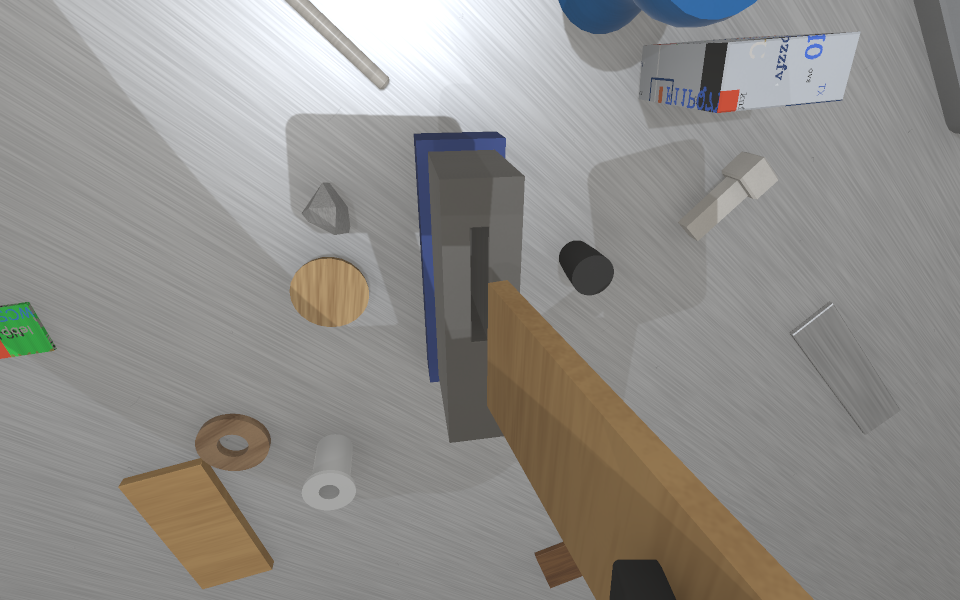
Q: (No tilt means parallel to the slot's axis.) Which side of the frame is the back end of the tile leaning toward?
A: Right
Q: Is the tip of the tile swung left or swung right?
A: It's swung left.
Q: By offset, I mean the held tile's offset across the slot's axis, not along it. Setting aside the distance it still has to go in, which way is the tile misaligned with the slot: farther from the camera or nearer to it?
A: Farther
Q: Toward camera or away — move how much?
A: 6 mm toward the camera.
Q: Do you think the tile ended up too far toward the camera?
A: No
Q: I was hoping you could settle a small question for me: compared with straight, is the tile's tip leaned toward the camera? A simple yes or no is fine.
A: Yes
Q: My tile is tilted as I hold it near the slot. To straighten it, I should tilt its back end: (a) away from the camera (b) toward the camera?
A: b
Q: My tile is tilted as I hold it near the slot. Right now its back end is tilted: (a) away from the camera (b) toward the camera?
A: a
